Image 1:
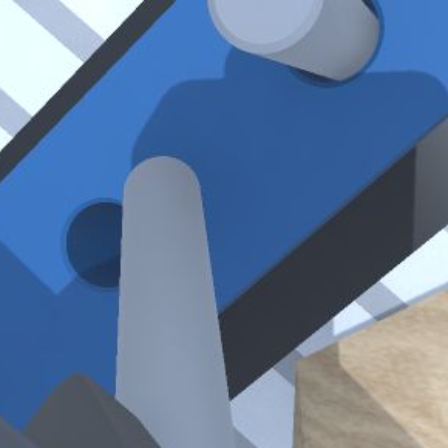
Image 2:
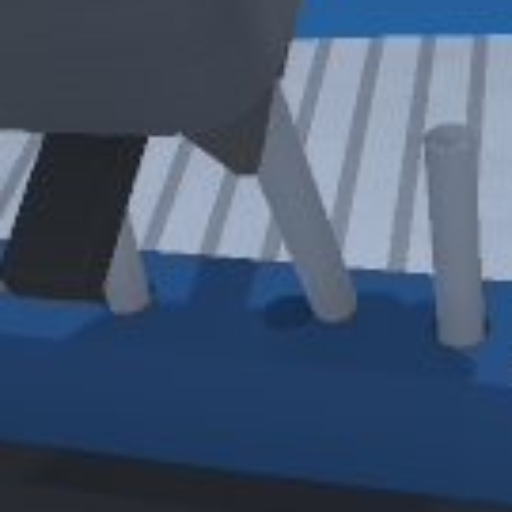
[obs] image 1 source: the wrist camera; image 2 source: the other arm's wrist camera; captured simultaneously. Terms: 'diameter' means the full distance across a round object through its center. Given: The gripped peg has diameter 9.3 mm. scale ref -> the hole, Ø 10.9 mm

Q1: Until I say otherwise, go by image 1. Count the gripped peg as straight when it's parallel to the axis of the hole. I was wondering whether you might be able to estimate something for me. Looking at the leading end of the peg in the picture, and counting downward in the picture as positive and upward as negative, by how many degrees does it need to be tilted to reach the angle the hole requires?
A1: +19°

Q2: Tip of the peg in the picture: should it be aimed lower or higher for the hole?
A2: lower

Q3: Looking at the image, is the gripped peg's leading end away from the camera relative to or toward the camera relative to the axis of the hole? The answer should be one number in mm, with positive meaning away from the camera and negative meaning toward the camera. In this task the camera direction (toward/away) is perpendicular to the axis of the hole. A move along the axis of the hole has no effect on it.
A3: -10.0

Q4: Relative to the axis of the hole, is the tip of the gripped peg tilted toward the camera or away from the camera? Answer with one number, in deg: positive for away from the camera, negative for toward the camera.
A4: 11

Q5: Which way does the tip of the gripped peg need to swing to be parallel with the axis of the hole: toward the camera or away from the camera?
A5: toward
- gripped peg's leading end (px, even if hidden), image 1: [161, 192]
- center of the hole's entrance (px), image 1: [104, 245]
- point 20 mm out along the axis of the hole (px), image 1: [52, 263]
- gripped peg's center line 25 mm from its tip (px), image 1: [165, 271]
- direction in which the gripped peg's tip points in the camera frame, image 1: [0.04, -0.53, 0.85]
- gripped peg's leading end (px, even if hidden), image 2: [335, 303]
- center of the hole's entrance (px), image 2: [287, 309]
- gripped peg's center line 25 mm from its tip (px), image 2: [310, 241]
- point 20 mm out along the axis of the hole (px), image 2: [274, 233]
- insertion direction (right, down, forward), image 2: [0.01, 0.74, 0.68]
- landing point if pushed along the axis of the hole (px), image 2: [336, 316]
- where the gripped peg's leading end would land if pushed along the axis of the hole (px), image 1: [168, 191]

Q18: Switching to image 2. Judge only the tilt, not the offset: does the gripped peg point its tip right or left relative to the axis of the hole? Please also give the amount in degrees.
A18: 7° right

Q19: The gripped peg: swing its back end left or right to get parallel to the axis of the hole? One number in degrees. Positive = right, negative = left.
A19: 7

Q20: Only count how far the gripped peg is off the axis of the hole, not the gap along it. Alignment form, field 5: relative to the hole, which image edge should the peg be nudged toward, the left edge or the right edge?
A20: Left edge
